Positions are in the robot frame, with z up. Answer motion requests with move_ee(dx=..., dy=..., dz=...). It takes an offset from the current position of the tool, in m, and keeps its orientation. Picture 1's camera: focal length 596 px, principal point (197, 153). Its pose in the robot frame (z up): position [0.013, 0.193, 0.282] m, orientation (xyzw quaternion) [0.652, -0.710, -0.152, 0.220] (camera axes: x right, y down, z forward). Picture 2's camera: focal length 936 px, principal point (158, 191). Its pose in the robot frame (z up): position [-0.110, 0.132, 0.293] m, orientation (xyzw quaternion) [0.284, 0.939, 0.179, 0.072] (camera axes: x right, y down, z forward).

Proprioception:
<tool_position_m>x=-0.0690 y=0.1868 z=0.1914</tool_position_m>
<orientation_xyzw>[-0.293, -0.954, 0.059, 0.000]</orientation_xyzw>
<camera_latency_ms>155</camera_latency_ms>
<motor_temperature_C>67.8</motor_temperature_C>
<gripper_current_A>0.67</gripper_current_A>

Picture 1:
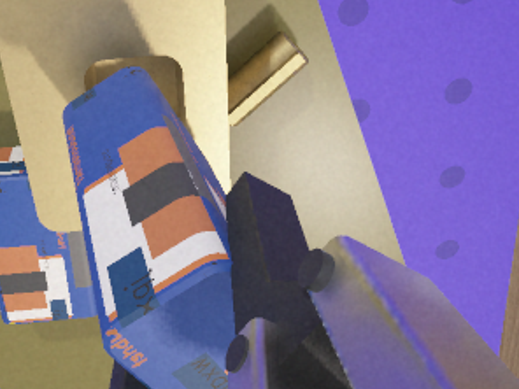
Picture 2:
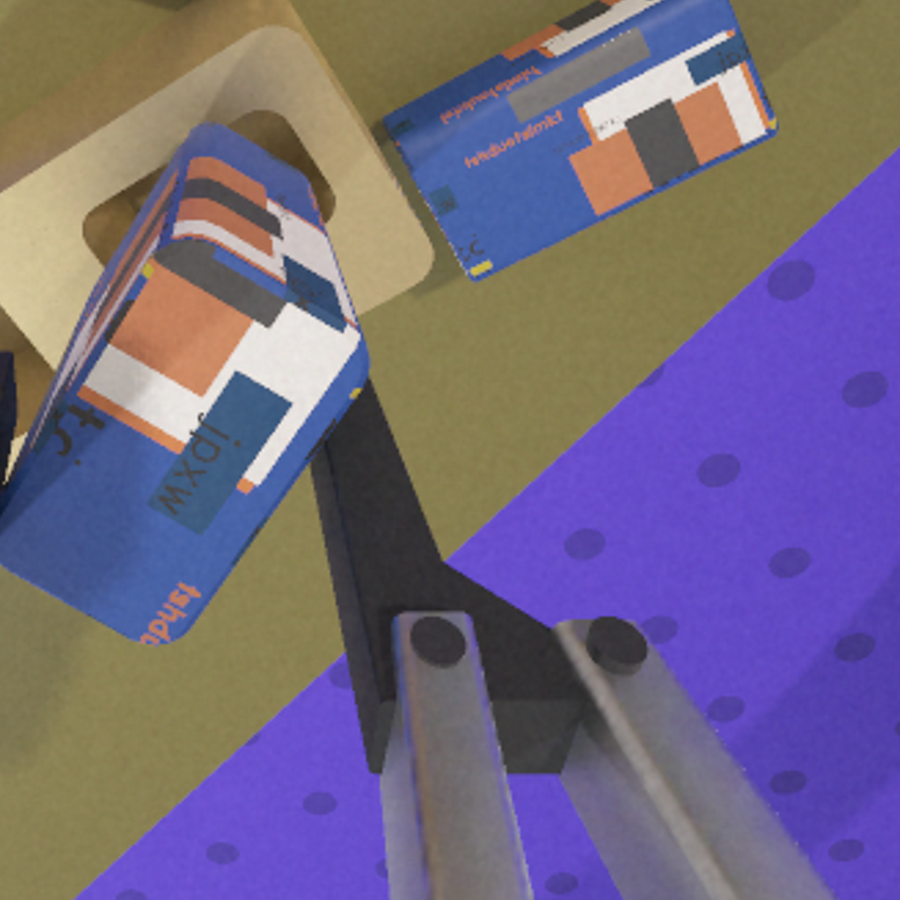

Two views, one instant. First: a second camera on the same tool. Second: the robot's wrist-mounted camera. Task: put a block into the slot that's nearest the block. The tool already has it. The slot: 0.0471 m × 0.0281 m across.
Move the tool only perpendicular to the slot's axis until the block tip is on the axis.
move_ee(dx=-0.0024, dy=-0.0001, dz=0.0000)
